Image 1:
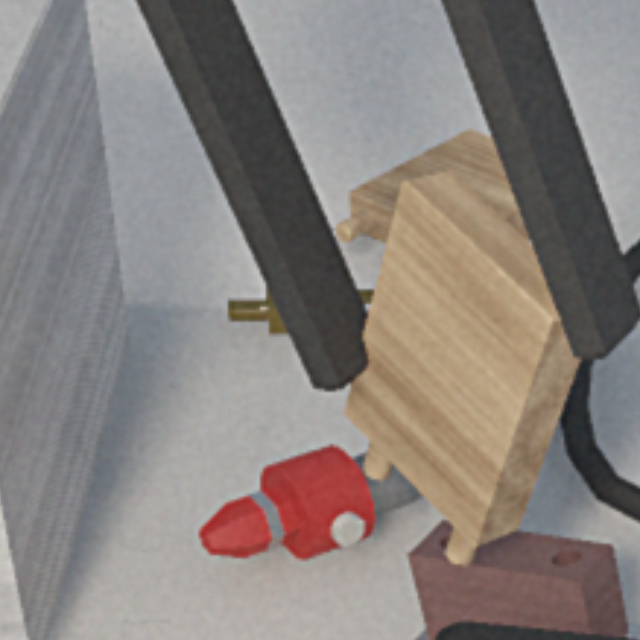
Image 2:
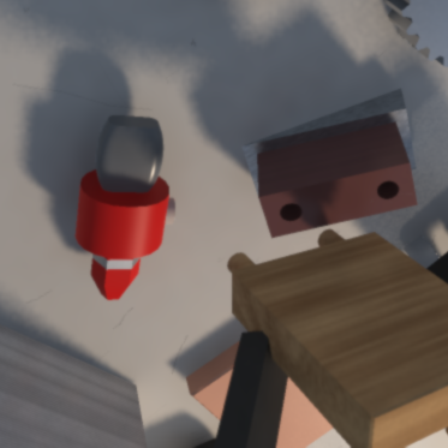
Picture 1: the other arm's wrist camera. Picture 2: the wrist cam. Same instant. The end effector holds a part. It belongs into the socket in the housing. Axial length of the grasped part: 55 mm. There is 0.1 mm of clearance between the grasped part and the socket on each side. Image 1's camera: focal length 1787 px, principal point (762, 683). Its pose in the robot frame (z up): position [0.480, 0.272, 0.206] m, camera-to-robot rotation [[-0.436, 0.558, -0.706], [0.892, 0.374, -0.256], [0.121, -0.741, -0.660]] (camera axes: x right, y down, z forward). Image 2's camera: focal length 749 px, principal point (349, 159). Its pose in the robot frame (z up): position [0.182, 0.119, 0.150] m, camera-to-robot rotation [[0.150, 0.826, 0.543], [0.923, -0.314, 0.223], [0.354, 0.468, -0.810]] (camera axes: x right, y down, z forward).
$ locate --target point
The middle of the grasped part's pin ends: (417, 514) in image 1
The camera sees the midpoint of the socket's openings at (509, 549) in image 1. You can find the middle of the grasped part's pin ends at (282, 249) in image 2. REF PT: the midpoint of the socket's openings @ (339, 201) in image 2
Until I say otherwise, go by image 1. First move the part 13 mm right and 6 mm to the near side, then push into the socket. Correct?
Not yet. Tilt the part's rear end 23° left and 17° to the far side, pivoting on its leading end. Turn it 18° counterclockwise, as seen from its rear end. Then make that move, and push it straight in.
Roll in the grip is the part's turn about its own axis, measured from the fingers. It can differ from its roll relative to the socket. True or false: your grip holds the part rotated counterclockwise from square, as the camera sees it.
False
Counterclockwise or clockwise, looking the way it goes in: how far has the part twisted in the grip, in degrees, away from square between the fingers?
clockwise, 19 degrees
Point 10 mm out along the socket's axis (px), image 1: (497, 497)
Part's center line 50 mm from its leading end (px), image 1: (491, 270)
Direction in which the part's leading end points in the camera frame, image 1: [-0.35, 0.65, 0.68]
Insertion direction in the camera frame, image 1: [0.10, 0.80, 0.59]
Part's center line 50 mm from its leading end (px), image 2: (435, 384)
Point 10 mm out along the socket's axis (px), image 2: (344, 229)
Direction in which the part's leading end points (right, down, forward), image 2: [-0.56, -0.35, 0.75]
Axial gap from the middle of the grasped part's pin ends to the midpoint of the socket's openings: 7 mm
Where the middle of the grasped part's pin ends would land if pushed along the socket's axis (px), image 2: (280, 228)
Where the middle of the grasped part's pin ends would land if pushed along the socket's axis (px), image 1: (426, 550)
